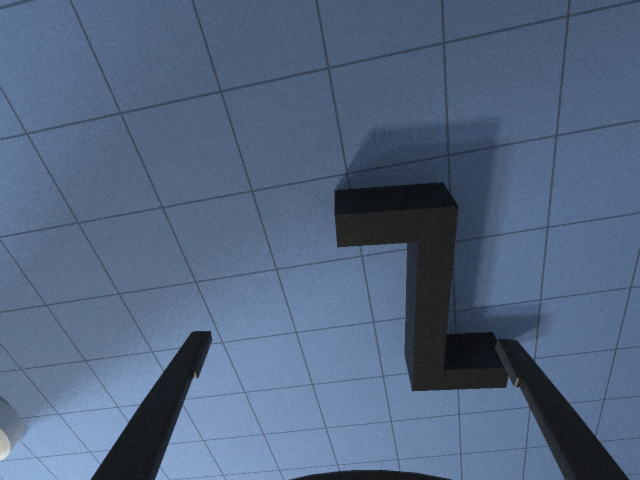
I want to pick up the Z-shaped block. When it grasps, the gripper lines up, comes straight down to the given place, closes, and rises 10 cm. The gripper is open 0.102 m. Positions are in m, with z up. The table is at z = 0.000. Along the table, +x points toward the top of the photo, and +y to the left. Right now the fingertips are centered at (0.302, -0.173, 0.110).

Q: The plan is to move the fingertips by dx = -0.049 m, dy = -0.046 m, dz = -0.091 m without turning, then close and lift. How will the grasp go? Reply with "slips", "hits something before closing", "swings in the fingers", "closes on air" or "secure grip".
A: secure grip

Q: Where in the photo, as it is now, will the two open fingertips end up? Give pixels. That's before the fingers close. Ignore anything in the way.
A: (334, 291) and (499, 295)

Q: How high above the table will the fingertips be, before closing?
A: 0.019 m

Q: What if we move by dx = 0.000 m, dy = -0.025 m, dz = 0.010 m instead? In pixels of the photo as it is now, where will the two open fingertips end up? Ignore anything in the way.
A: (276, 358) and (581, 366)

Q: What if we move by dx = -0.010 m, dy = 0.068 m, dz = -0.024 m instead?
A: (73, 308) and (309, 314)

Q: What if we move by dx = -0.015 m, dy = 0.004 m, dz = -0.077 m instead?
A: (246, 256) and (432, 260)

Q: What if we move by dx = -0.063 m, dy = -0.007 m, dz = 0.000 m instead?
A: (247, 440) and (479, 448)
